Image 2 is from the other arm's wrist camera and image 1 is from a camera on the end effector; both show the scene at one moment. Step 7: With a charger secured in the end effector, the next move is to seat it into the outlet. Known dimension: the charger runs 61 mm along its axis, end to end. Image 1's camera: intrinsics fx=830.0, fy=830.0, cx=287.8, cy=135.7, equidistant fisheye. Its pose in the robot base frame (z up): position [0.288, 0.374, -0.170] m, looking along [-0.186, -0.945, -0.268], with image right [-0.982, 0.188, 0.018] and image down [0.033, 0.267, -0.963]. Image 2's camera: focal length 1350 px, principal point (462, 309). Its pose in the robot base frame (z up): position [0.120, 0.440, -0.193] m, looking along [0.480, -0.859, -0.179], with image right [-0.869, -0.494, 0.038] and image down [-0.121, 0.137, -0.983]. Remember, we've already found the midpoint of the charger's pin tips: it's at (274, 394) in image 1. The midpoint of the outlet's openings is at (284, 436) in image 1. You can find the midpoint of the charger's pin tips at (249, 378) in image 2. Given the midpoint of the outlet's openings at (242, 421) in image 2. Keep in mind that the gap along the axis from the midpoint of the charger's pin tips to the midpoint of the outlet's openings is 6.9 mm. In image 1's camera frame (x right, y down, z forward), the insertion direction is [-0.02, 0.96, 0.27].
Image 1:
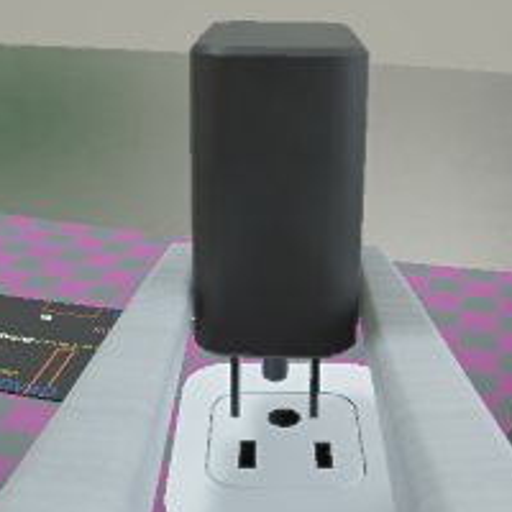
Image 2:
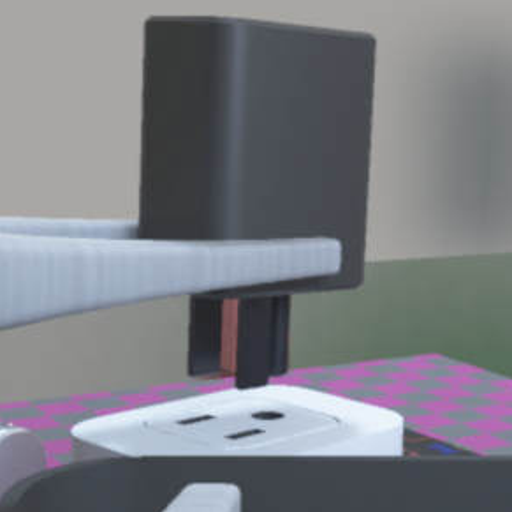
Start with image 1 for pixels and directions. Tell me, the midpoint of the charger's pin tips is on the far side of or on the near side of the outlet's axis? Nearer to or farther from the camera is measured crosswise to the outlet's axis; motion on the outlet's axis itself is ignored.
Far side

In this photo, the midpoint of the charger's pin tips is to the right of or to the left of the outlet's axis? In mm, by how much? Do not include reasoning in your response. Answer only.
1.8 mm left

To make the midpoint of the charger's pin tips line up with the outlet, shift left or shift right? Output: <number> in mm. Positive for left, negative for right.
-1.8

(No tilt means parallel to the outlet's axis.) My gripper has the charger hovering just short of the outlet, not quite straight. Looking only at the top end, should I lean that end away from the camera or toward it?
Toward the camera.

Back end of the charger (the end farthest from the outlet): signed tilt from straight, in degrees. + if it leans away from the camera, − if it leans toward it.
2°

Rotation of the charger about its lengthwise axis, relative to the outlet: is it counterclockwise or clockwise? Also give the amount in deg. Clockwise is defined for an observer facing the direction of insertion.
1 deg clockwise
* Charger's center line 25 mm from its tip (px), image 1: (276, 260)
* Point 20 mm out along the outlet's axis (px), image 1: (286, 337)
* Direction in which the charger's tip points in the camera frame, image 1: [-0.02, 0.97, 0.23]
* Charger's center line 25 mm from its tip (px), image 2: (255, 237)
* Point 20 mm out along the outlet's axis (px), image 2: (243, 309)
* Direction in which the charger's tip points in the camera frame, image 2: [-0.06, 0.99, 0.15]
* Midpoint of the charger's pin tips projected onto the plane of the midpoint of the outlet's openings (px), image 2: (249, 416)
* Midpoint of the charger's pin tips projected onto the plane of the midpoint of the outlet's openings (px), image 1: (274, 426)

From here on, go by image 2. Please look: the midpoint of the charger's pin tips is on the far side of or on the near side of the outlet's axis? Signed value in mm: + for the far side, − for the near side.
3.4

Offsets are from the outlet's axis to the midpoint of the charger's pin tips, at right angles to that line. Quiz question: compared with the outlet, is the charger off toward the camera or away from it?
Away from it

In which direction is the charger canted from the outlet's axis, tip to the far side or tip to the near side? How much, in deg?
2 deg to the near side

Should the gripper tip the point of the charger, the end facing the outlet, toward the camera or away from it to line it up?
Away from it
